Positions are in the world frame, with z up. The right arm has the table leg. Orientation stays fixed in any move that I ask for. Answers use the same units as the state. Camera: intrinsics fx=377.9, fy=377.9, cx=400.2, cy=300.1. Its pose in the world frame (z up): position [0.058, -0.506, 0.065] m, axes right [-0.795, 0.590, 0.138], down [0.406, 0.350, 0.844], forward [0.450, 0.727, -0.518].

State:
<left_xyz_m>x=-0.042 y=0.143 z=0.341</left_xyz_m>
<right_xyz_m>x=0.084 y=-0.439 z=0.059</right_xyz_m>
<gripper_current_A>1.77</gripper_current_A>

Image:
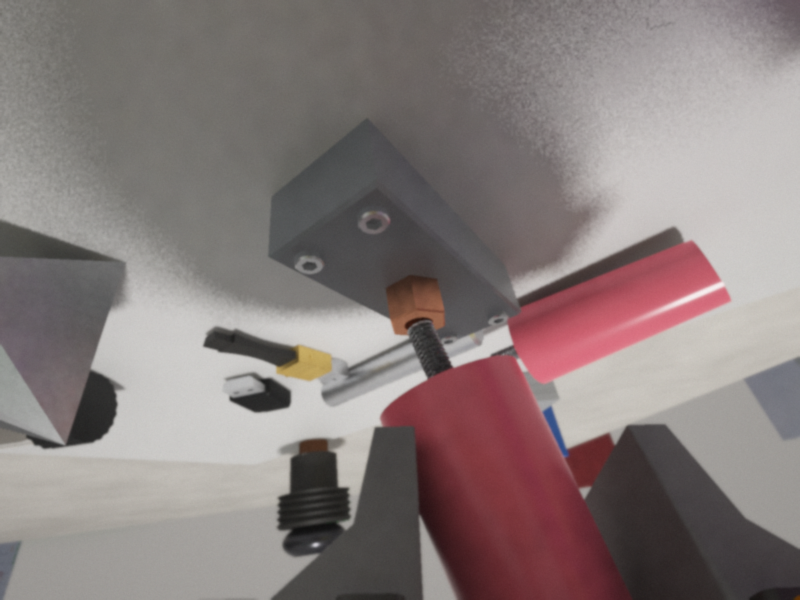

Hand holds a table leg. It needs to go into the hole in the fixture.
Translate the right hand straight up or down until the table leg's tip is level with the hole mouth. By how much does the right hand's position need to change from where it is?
x=0.000 y=0.000 z=-0.003
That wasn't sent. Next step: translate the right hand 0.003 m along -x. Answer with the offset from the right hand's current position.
x=-0.003 y=0.000 z=0.000
